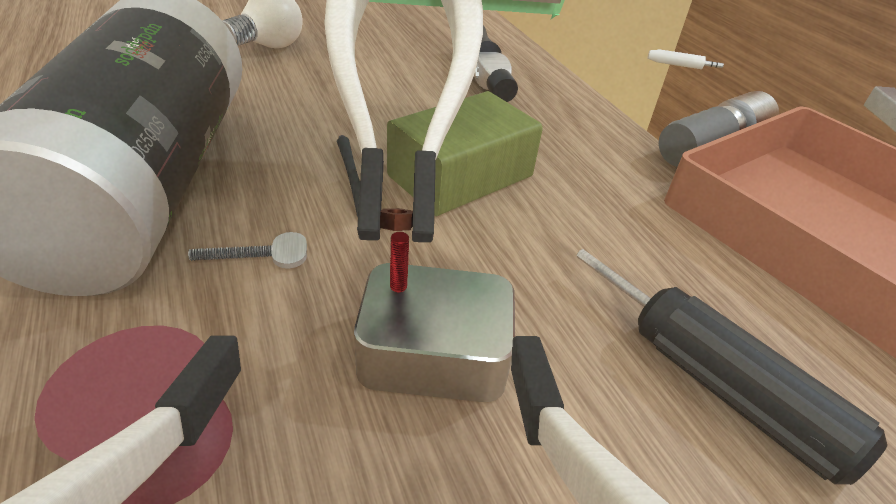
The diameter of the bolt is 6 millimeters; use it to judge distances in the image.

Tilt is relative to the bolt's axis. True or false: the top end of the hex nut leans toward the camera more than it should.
False
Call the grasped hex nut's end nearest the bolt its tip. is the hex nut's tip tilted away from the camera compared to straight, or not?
no
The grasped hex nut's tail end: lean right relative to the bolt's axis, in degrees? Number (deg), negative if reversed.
0.9
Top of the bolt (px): (399, 237)
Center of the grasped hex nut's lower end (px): (396, 227)
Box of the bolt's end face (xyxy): [390, 231, 409, 243]
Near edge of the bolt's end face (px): (399, 243)
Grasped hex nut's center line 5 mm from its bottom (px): (397, 211)
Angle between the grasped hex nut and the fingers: 31.7 degrees
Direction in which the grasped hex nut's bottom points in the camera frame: [-0.06, 0.97, 0.25]
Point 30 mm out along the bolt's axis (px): (402, 154)
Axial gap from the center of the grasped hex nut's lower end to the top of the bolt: 3.8 mm
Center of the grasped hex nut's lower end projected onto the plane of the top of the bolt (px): (396, 236)
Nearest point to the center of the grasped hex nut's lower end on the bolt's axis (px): (400, 227)
